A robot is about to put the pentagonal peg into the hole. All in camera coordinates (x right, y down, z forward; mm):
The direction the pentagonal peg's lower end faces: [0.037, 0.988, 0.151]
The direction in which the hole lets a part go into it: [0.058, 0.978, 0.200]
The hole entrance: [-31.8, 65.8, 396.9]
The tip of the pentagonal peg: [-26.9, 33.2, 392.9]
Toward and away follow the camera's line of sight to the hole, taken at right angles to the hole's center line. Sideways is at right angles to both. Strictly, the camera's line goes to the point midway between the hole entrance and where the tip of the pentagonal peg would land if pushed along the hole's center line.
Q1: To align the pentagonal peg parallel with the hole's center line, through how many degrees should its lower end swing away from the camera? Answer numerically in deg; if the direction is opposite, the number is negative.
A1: +3
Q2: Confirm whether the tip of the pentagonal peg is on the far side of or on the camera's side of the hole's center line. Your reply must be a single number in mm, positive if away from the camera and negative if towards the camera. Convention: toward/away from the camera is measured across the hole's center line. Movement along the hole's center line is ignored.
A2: +2
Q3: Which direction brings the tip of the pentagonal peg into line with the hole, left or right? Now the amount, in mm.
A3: left, 7 mm
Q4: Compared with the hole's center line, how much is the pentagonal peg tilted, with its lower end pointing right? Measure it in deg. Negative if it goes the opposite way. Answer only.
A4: -1
